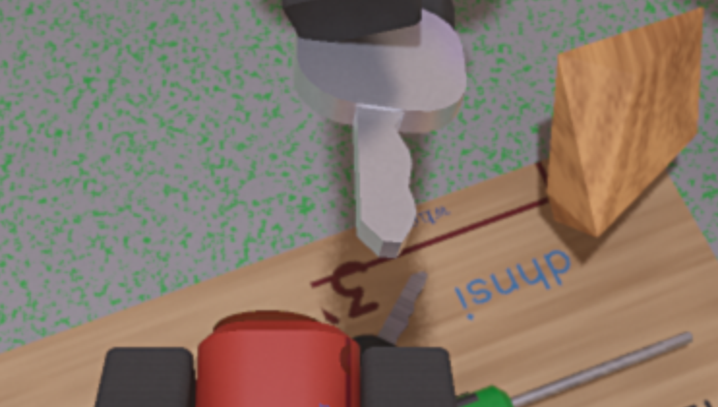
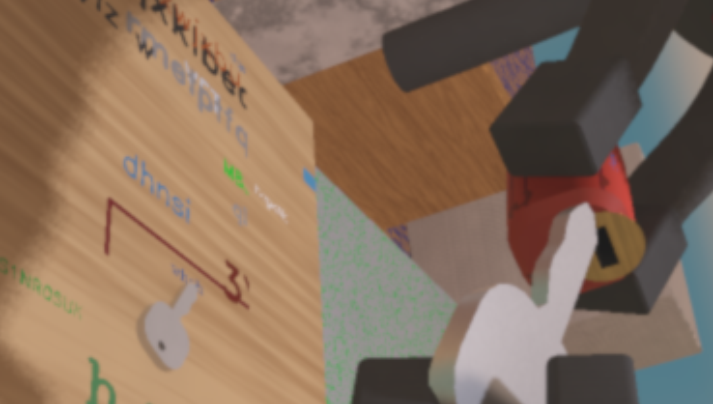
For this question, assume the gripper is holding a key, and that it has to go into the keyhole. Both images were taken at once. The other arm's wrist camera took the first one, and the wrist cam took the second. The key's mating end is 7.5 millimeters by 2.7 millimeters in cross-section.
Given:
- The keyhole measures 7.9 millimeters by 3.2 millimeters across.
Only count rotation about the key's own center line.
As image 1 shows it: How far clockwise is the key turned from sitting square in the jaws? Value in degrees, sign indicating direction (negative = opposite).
30

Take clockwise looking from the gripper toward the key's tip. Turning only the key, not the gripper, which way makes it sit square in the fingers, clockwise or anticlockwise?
clockwise

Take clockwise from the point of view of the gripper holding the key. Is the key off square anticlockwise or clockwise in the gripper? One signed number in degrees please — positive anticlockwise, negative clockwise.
30
